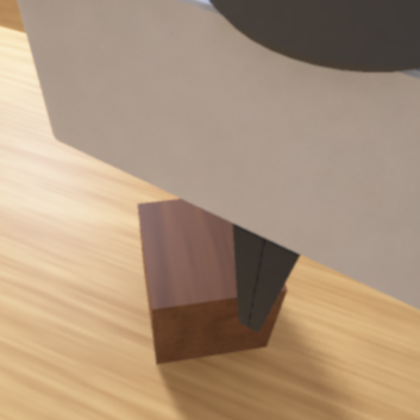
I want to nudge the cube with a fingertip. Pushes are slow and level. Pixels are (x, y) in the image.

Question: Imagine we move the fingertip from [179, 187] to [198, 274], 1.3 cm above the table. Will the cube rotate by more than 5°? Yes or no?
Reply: No
